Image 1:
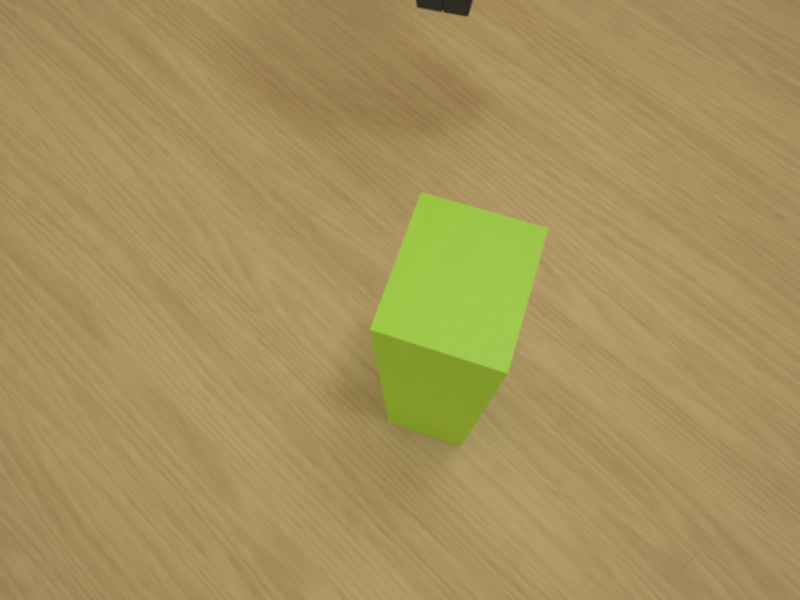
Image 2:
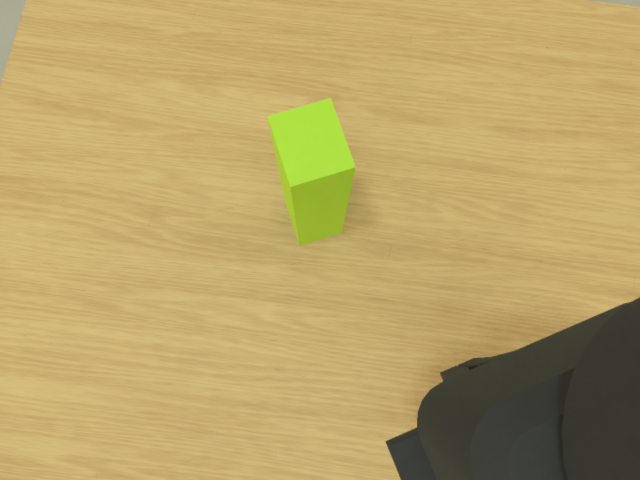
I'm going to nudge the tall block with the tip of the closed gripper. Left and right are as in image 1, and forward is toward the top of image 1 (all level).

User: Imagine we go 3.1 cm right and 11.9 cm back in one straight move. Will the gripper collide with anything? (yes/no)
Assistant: yes
